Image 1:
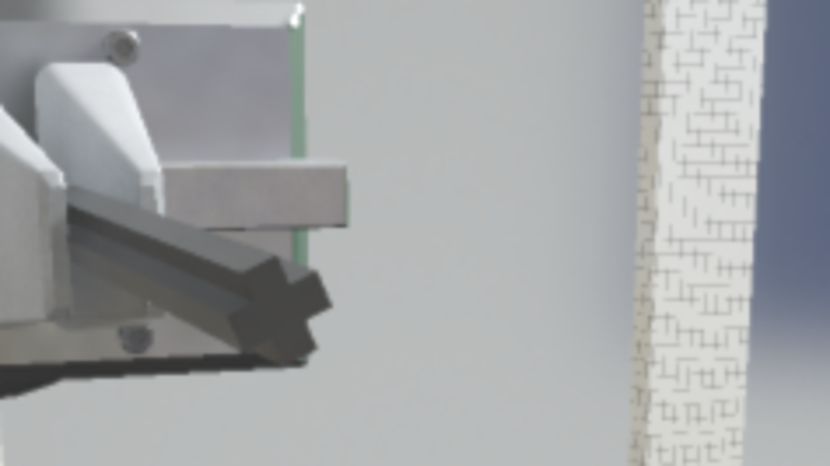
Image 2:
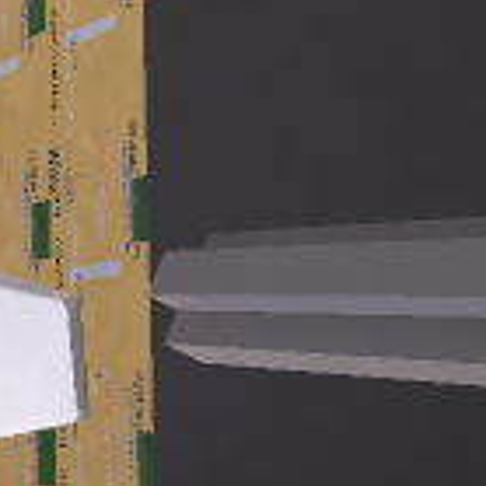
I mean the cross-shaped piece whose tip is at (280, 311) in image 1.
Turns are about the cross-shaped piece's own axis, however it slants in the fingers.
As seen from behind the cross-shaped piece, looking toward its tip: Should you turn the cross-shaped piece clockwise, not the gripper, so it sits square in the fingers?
No
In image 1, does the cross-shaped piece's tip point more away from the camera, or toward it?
Toward
